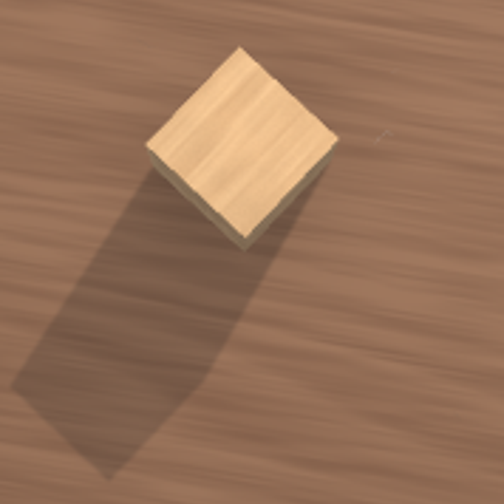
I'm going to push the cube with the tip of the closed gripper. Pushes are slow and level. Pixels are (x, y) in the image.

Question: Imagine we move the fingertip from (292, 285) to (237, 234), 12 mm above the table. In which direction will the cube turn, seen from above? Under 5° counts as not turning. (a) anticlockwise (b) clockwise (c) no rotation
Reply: b
